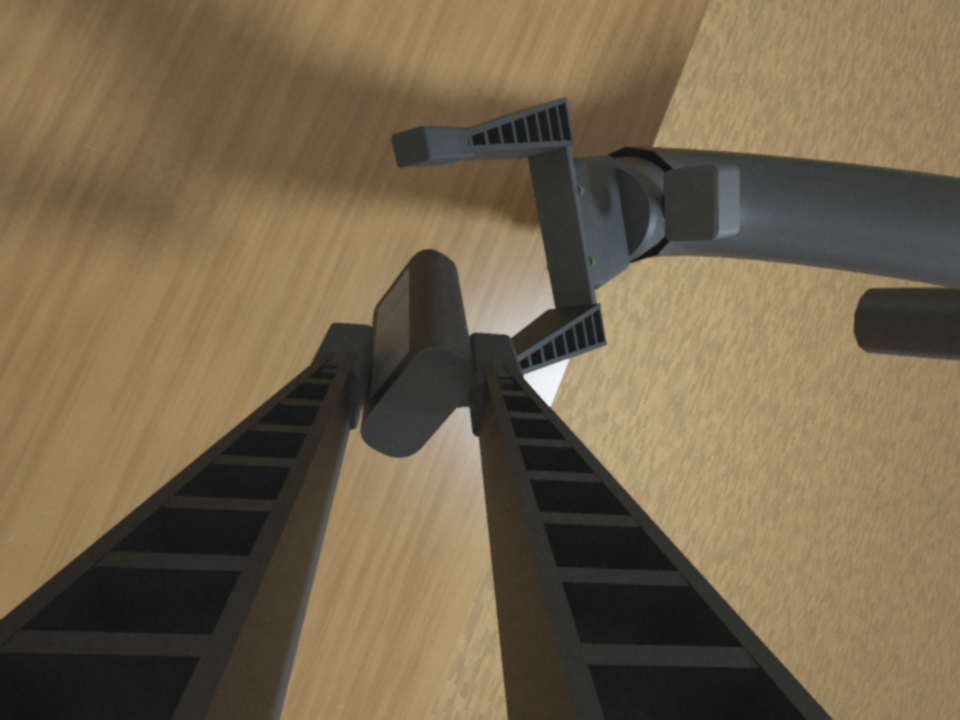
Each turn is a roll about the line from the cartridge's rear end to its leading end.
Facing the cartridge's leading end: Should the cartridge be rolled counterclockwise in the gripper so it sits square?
no

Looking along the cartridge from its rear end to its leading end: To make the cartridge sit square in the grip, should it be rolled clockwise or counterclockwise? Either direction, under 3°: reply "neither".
counterclockwise

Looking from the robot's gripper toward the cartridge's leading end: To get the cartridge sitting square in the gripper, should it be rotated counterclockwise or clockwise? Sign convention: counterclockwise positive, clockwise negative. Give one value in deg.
32
